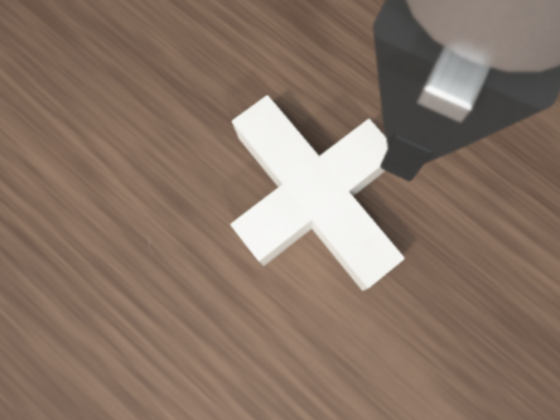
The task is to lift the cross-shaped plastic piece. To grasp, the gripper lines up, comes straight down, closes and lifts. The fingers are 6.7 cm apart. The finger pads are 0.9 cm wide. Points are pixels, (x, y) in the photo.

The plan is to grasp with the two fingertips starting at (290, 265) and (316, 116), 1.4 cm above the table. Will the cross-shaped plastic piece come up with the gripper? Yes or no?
Yes
